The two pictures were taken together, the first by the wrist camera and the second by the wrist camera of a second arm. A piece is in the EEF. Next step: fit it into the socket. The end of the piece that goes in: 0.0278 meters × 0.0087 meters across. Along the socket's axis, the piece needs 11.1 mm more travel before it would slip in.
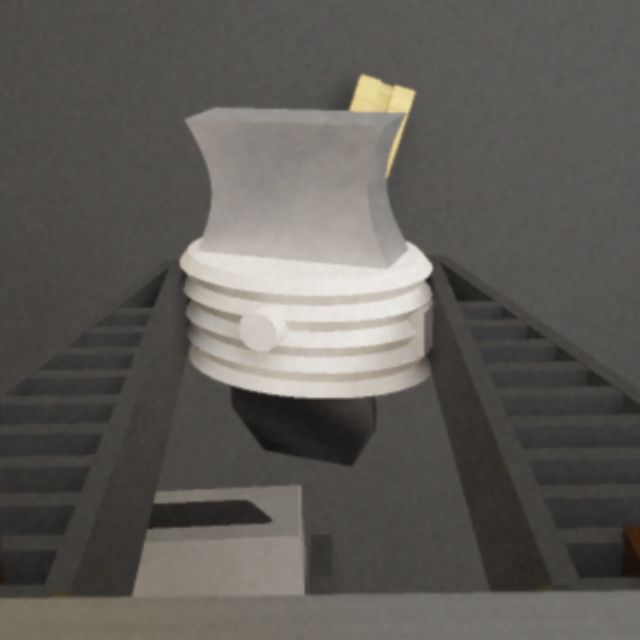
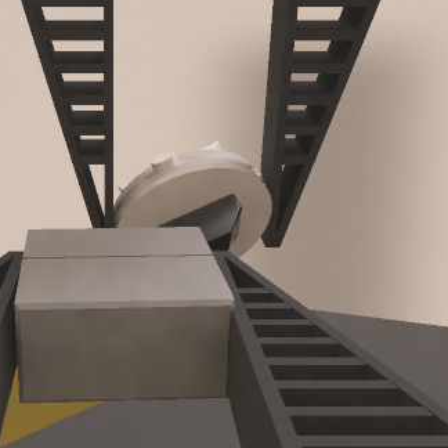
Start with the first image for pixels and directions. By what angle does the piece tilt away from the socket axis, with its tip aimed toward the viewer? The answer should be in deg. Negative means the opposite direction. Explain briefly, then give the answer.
If it were straight, the piece would be seen about 65° from end-on
It's seen about 61° from end-on
Its tail end leans 65 - 61 = 4° toward the viewer, so its tip points away from the viewer
=> -4
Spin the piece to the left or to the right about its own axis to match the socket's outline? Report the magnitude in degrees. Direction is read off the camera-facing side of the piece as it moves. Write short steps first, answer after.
Across its tip, its midline runs from (269, 443) to (357, 459)
Matched to the socket, that would run from (264, 453) to (360, 448)
So it's rolled about 25° to the left
=> right, 25°
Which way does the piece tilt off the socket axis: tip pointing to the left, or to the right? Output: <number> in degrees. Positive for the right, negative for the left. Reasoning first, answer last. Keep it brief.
Tip at (312, 451)
50 mm back along its center line: (297, 183)
If it were straight, that would be at (297, 178)
The difference has a component of 1.3 px to the left
At about 6.0 px/mm, that's 1.3 / 6.0 = 0.2 mm
Its tail end leans asin(0.2 / 50) = 0° that way
=> 0
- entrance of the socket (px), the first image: (195, 513)
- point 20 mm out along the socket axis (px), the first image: (185, 413)
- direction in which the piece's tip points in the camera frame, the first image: [0.06, 0.94, 0.35]
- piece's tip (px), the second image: (201, 255)
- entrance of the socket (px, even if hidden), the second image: (113, 268)
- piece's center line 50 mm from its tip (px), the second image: (178, 189)
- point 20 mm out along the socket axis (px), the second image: (110, 241)
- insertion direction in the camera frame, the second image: [0.05, 0.35, -0.94]
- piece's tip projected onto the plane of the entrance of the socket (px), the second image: (208, 270)
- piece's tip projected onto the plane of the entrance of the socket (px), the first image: (315, 505)
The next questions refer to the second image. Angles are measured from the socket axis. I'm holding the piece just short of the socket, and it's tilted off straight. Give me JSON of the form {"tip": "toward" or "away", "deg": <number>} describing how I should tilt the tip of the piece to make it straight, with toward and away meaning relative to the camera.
{"tip": "toward", "deg": 4}
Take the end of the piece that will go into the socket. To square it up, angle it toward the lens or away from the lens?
Toward the lens
